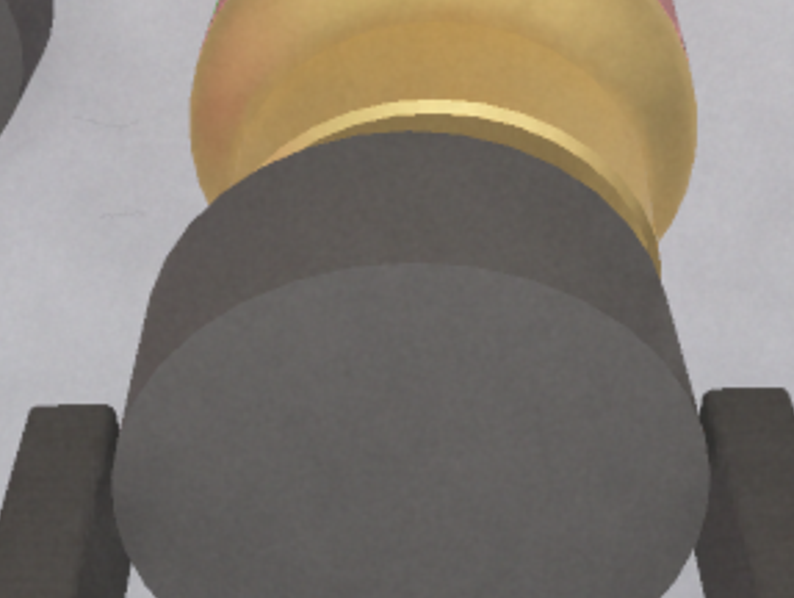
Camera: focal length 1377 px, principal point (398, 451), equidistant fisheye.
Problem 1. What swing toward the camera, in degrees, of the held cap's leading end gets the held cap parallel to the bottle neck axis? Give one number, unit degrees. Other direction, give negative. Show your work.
Leading end at (407, 364)
20 mm back along its center line: (411, 490)
If it were straight, that would be at (399, 500)
The difference has a component of 9.6 px toward the camera
At about 6.92 px/mm, that's 9.6 / 6.92 = 1.4 mm
Its tail end leans asin(1.4 / 20) = 4° that way, so its leading end points away from the camera
Final answer: 4
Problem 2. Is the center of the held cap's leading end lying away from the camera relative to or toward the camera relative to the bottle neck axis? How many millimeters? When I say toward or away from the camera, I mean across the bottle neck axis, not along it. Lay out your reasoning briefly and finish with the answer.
Leading end at (407, 364), bottle neck at (436, 298)
Gap along the axis ≈ 13.4 mm
Pushed straight on, it lands at (412, 287)
Its miss has a component of 9.6 px toward the camera
Scale that way ≈ 6.69 px/mm
Offset = 9.6 / 6.69 = 1.4 mm
Final answer: Toward, 1.4 mm
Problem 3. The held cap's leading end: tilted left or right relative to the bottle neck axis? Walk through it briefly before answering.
Leading end at (407, 364)
20 mm back along its center line: (411, 490)
If it were straight, that would be at (399, 500)
The difference has a component of 10.8 px right
At about 10.21 px/mm, that's 10.8 / 10.21 = 1.1 mm
Its tail end leans asin(1.1 / 20) = 3° that way, so its leading end points left
Final answer: Left
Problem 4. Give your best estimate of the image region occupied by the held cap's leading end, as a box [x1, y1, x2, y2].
[143, 131, 671, 549]
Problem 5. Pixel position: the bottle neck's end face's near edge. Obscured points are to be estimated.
(447, 113)
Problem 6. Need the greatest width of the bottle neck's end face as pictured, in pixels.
431 px
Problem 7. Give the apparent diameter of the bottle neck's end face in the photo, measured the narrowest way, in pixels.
334 px
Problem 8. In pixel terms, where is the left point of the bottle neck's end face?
(222, 289)
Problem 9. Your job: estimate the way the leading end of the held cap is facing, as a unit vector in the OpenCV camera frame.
[-0.01, -0.66, 0.75]
